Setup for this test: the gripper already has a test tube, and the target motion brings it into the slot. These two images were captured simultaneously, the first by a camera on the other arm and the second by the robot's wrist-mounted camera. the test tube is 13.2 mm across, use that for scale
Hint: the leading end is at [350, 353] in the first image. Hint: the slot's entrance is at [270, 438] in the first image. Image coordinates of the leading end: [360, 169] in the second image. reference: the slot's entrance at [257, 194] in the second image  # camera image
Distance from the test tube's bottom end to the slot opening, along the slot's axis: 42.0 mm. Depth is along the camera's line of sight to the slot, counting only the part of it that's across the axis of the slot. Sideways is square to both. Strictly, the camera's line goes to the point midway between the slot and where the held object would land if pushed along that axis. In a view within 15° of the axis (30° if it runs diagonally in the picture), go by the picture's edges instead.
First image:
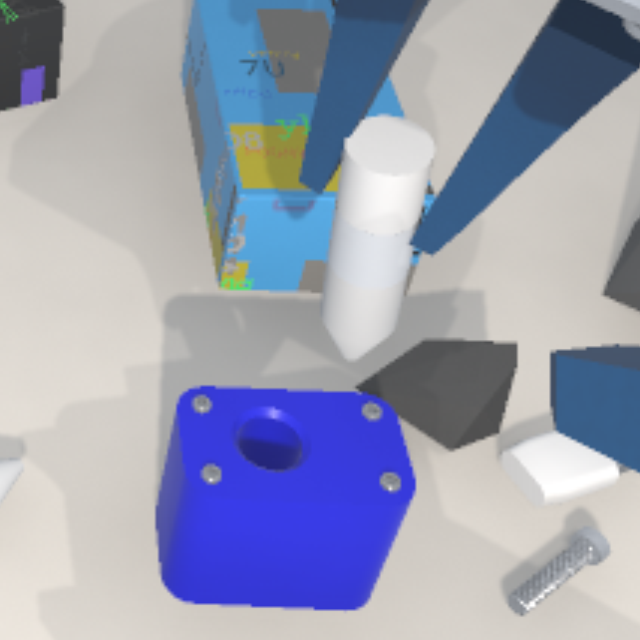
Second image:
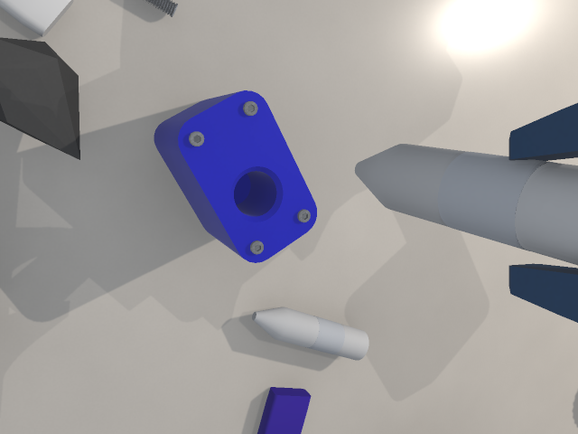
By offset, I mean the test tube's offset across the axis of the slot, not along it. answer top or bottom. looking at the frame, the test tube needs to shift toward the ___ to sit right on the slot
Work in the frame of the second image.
bottom

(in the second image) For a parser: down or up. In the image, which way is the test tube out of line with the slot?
up

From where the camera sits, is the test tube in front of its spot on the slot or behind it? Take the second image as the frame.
behind

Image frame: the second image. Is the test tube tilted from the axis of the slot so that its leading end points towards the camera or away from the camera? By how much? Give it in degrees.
Towards, 8°

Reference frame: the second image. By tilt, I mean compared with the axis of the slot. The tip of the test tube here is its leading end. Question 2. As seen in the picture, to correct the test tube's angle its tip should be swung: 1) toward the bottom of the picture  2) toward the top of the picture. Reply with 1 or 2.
1

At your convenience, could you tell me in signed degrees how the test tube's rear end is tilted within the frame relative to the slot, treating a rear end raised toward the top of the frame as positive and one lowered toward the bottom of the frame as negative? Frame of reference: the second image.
-2°
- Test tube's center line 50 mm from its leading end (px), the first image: [386, 162]
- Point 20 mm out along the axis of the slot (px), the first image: [288, 378]
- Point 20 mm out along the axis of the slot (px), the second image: [285, 204]
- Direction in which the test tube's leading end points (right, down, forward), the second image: [-0.52, -0.22, 0.82]
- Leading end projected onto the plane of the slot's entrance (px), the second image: [281, 158]
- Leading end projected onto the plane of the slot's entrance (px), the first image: [306, 487]
